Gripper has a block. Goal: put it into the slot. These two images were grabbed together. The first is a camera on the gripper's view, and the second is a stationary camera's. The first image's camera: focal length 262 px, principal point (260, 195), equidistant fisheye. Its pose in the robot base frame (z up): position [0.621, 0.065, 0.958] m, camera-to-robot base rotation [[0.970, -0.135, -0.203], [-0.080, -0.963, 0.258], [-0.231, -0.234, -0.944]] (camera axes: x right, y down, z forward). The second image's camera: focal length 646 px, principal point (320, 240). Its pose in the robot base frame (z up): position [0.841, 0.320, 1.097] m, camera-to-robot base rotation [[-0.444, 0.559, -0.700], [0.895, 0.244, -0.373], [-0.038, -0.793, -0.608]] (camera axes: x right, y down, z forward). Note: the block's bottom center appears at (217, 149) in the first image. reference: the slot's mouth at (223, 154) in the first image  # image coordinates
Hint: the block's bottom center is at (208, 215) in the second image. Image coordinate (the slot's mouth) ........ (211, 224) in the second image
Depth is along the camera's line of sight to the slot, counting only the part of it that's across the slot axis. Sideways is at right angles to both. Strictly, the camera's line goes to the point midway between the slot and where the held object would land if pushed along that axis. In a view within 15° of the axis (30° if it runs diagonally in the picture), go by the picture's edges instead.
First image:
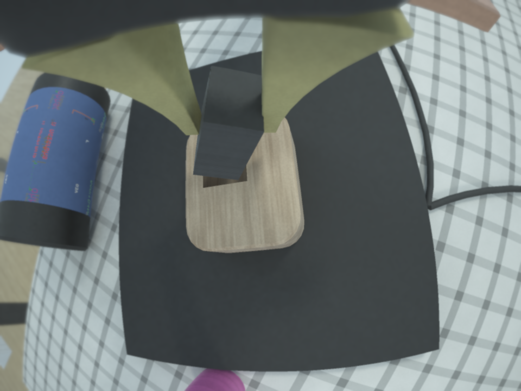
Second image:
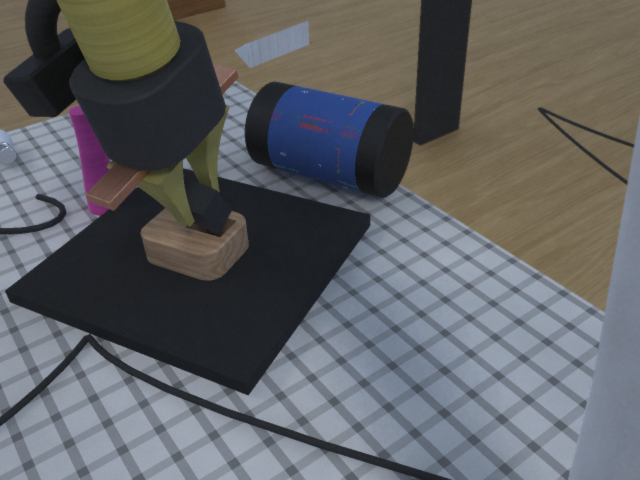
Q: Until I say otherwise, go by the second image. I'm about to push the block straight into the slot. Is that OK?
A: No. Swing the block's top 13.9° right and 29.9° away from the camera, pivoting on its bottom. Turn it 3.8° counterclockwise, as seen from its top. Then slide it straight in.
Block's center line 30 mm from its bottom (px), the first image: (235, 96)
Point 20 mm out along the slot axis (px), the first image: (202, 132)
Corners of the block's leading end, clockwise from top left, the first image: (199, 122), (239, 128), (238, 180), (192, 174)
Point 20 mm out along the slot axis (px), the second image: (206, 196)
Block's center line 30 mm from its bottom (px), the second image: (192, 195)
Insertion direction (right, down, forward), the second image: [0.04, 0.79, 0.61]
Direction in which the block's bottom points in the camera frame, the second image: [0.15, 0.34, 0.93]
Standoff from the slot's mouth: 6.4 mm
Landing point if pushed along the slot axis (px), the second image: (210, 223)
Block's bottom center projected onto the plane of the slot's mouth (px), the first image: (223, 156)

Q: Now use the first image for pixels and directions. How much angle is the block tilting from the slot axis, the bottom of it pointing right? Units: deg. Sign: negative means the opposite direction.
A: -29.6

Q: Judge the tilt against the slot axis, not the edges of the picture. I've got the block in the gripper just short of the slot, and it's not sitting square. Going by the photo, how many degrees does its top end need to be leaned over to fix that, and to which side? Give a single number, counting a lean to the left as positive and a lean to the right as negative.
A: 29.6°
